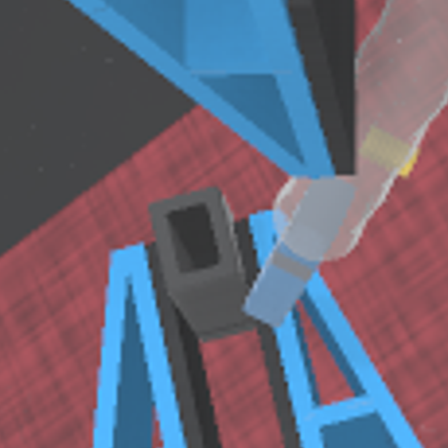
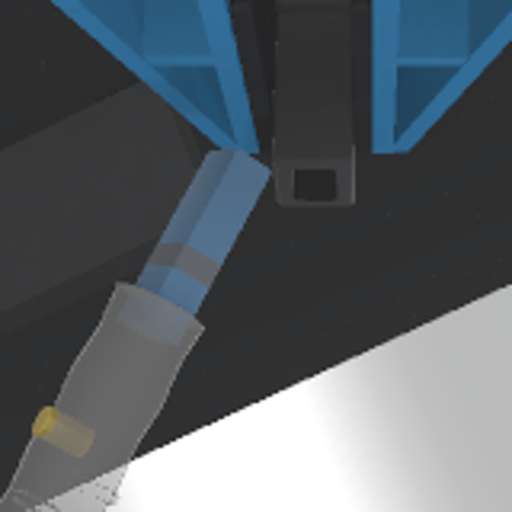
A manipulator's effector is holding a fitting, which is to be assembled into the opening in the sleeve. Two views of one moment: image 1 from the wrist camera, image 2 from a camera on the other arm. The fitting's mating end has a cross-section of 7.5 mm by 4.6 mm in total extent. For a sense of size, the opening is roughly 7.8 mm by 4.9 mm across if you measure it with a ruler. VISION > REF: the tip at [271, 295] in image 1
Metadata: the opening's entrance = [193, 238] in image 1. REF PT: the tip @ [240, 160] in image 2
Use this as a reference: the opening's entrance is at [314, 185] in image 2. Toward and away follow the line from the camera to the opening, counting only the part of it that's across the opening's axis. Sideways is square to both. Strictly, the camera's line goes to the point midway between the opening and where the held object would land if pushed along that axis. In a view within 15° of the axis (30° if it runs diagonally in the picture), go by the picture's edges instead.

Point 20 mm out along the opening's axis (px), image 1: [160, 180]
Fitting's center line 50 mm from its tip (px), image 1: [427, 35]
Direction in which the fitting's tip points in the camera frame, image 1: [-0.38, 0.47, 0.80]
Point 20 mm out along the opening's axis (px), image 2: [310, 358]
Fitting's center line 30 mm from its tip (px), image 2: [98, 420]
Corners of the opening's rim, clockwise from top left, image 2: [289, 169], [336, 169], [337, 200], [293, 200]
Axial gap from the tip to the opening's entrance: 2.0 mm
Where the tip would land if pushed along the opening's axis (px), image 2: [241, 143]
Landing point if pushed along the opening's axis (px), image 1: [273, 300]

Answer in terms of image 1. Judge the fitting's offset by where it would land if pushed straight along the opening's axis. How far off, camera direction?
11.1 mm too close to the camera.

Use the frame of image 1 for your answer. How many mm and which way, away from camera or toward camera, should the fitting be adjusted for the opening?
11.1 mm away from the camera.

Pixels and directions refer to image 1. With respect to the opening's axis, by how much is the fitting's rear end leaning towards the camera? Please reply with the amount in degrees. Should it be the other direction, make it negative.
-1

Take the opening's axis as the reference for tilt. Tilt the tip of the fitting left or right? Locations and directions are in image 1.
Right

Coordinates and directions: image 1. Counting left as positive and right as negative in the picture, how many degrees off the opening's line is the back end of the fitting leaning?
-27°

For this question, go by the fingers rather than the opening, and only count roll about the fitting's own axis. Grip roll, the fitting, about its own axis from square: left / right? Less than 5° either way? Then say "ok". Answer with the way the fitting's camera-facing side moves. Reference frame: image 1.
Left

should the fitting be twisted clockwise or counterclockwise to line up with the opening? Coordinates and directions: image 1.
counterclockwise

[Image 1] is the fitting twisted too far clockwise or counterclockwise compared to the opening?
clockwise

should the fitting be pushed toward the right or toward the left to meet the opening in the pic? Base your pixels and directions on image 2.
toward the right

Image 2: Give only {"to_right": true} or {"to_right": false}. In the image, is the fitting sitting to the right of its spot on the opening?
{"to_right": false}
